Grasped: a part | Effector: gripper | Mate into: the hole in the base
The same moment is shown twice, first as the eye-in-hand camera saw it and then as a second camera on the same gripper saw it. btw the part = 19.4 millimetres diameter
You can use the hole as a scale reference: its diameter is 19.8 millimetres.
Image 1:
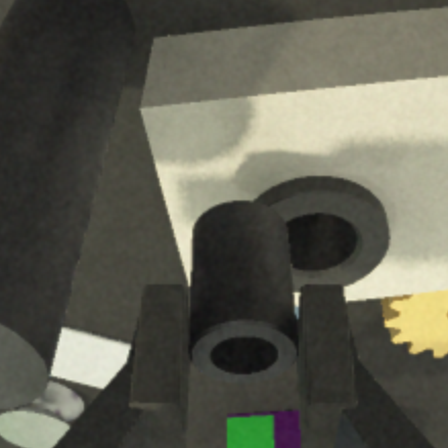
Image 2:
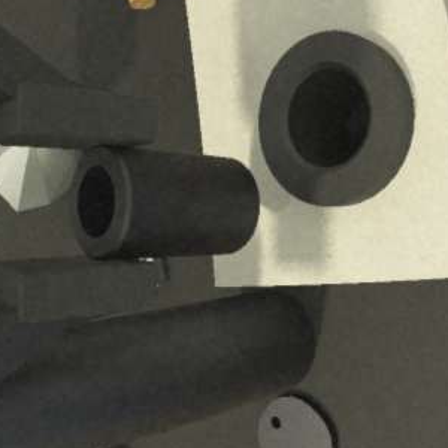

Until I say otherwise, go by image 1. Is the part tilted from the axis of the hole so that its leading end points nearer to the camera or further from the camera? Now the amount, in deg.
further, 0.2 degrees
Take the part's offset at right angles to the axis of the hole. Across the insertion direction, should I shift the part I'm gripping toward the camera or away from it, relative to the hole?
I should shift it away from the camera.
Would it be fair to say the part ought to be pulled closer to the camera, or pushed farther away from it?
pushed
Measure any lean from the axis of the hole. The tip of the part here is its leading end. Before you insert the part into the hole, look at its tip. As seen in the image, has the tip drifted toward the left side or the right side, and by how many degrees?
The left side, 1.7 degrees
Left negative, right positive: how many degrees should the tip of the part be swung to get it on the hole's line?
1.7°
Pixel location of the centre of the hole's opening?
x=315, y=247
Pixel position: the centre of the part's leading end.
x=239, y=235
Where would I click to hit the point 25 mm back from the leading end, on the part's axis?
x=243, y=335
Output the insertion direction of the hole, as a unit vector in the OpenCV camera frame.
[0.00, -0.62, 0.79]
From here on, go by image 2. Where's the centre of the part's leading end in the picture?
x=223, y=205
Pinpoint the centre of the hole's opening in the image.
x=323, y=116
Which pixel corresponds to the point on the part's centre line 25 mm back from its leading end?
x=118, y=202
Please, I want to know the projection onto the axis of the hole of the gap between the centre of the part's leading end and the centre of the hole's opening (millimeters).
11.7 mm
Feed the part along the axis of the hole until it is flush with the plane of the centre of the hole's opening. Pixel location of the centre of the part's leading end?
x=261, y=205
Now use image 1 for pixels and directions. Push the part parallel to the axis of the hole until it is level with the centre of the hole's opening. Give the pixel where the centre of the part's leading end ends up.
x=240, y=195
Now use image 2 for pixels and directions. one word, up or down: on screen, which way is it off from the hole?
down
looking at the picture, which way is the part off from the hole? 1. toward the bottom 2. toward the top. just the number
1
